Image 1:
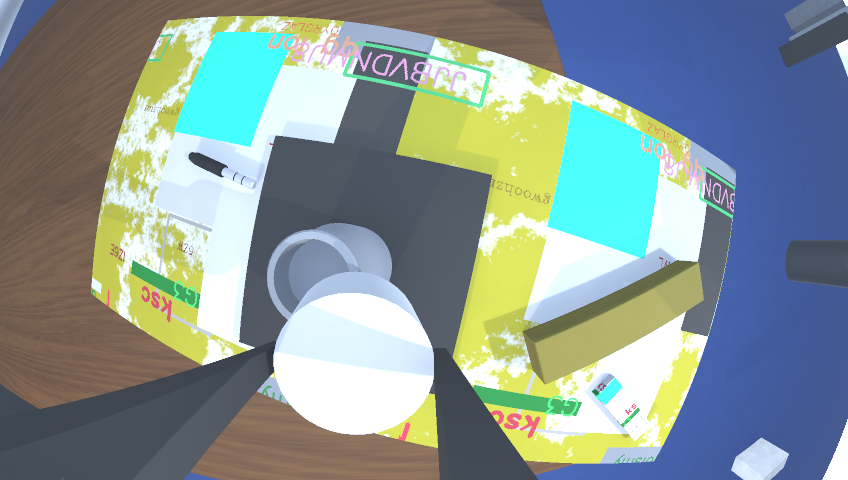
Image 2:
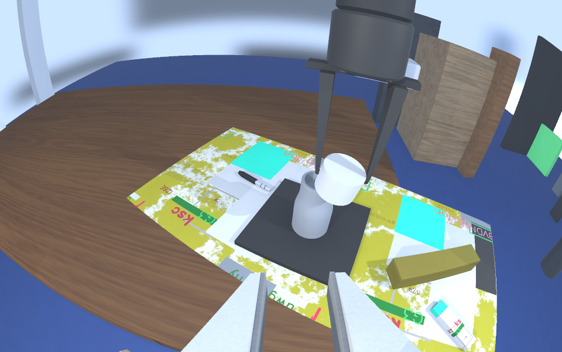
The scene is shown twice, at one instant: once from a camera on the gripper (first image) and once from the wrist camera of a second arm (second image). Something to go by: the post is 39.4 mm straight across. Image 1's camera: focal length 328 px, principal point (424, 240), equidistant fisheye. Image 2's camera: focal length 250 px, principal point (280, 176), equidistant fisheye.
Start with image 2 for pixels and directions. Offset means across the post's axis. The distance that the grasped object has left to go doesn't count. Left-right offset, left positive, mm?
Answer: -19 mm
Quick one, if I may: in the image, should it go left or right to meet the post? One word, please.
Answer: left
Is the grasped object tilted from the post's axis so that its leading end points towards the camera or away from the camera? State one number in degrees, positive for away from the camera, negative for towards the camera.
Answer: +5
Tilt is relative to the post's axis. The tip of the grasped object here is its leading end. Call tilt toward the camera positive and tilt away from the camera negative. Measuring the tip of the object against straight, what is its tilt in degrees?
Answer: -5°
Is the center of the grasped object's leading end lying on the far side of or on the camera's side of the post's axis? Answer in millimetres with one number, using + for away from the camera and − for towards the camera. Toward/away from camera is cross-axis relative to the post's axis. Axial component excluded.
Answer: -17
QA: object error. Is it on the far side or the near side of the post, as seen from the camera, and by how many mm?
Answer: Near side, 17 mm
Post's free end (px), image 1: (310, 280)
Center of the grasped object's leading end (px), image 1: (355, 333)
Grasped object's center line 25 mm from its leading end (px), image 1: (354, 363)
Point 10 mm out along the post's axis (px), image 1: (301, 284)
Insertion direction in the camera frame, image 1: [0.00, 0.00, 1.00]
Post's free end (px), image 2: (318, 180)
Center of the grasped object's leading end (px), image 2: (334, 188)
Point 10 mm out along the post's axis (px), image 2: (320, 173)
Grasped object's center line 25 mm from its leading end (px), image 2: (343, 172)
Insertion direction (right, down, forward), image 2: [-0.05, 0.79, 0.62]
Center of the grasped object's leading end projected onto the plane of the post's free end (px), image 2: (333, 193)
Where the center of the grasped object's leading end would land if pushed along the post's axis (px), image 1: (359, 327)
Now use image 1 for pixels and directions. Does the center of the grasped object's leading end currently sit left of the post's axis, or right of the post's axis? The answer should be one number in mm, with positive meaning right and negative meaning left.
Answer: +19
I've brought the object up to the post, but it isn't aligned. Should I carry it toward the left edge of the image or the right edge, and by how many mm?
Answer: The left edge, 19 mm
